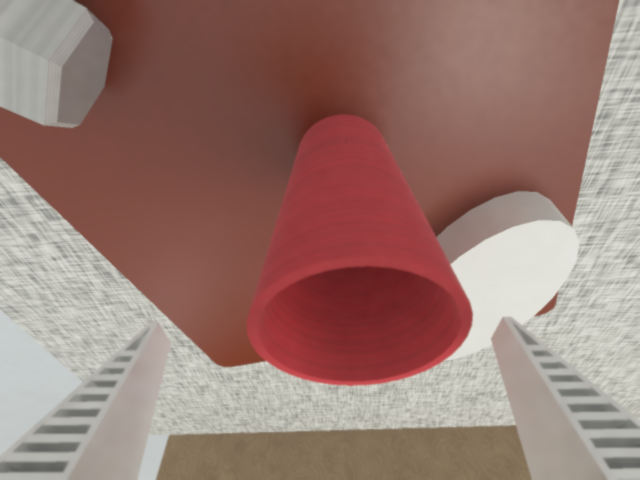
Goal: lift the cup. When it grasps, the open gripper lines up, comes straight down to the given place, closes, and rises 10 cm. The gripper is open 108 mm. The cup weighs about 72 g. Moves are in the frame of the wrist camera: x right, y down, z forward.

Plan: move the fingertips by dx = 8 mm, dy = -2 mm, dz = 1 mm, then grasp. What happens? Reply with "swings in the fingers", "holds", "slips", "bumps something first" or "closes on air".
holds

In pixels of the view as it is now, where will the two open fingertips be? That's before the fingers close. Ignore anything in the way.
[192, 326] and [519, 321]

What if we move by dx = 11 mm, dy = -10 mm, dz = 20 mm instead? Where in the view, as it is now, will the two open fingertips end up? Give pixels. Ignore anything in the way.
[215, 292] and [497, 287]

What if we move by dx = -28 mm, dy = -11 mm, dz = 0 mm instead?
[79, 299] and [408, 293]
